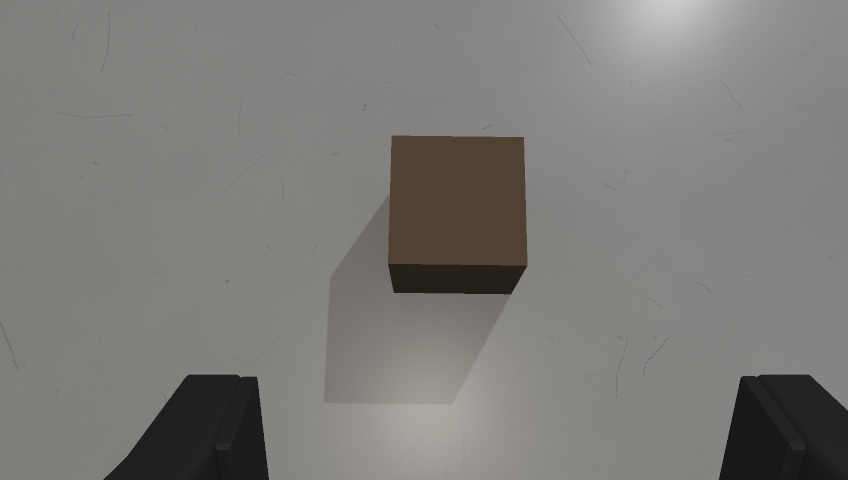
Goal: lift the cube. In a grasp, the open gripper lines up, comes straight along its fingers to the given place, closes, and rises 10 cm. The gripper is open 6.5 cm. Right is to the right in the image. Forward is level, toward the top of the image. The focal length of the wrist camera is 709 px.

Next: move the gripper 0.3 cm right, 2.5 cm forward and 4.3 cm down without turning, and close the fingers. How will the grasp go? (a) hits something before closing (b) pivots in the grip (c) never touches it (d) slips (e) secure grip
c
